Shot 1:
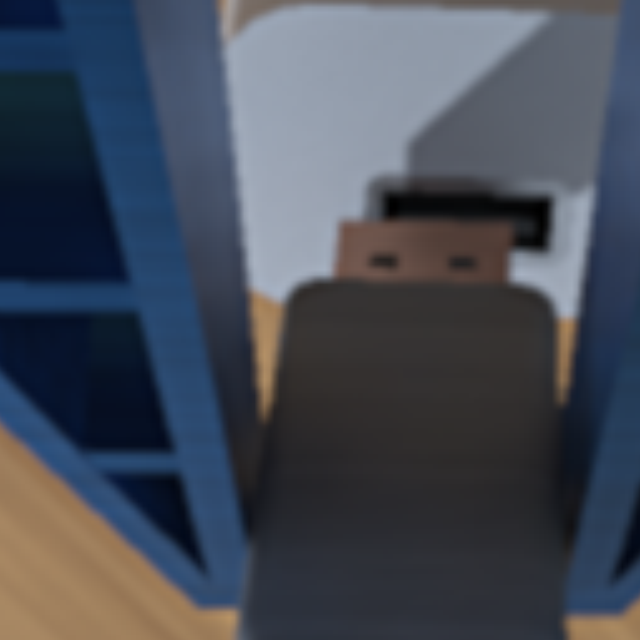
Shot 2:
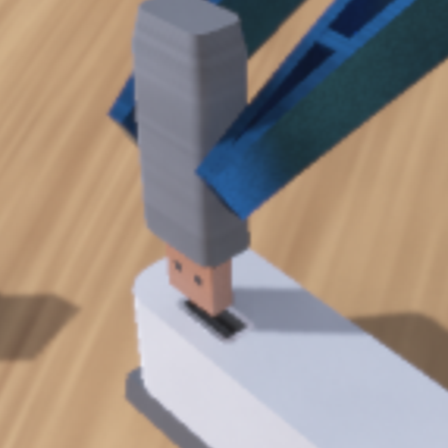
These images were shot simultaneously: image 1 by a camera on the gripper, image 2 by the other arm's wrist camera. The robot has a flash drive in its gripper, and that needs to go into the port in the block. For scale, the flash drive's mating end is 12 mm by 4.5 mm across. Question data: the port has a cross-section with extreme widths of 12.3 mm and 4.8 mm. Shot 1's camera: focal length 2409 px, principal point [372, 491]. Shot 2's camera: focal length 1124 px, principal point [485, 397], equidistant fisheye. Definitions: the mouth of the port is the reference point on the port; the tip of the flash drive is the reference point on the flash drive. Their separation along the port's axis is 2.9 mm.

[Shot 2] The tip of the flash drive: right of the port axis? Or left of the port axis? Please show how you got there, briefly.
Tip at [200, 294], port at [214, 314]
Gap along the axis ≈ 2.9 mm
Pushed straight in, it lands at [201, 308]
Its miss has a component of 13.2 px left
Scale that way ≈ 5.89 px/mm
Offset = 13.2 / 5.89 = 2.2 mm
Answer: Left
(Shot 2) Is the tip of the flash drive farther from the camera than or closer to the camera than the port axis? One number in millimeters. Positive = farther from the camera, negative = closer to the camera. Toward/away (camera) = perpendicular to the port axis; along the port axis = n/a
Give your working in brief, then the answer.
Shot 2: tip at [200, 294], port at [214, 314]
Shot 1: tip at [424, 248], port at [466, 221]
Let g be the gap along the axis, d the offset away from shot 2's camera, and s the offset to the right in shot 2
s ≈ -2.2 mm
In shot 2 it looks 3.5 mm out along the axis: 0.75 g + 0.66 d + 0.01 s = 3.5
In shot 1 it looks 1.8 mm out along the axis: 0.49 g - 0.57 d - 0.66 s = 1.8
Solving: g = 3.0 mm, d = 2.0 mm
Answer: 2.0
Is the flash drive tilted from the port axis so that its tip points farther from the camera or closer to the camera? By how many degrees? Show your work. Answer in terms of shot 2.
If it were straight, the flash drive would be seen about 50° from end-on
It's seen about 51° from end-on
Its back end leans 51 - 50 = 1° farther from the camera, so its tip points closer to the camera
Answer: Closer, 1°
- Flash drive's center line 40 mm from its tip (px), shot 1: [404, 609]
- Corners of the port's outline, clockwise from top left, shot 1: [380, 188], [556, 194], [551, 253], [378, 247]
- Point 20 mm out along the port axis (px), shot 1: [469, 377]
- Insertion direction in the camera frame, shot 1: [0.02, -0.59, 0.81]
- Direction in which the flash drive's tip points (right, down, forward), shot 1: [0.05, -0.59, 0.81]
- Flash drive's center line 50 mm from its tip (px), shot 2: [187, 21]
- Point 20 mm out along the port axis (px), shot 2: [211, 218]
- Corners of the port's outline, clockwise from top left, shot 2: [181, 303], [203, 291], [249, 326], [227, 339]
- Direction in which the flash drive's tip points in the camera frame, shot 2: [-0.11, 0.71, 0.69]
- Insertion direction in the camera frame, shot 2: [-0.13, 0.70, 0.70]
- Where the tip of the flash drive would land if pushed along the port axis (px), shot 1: [425, 227]
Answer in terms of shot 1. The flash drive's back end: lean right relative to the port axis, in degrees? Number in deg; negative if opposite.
-1
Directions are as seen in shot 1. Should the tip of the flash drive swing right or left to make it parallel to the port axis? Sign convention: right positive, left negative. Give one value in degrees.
-1
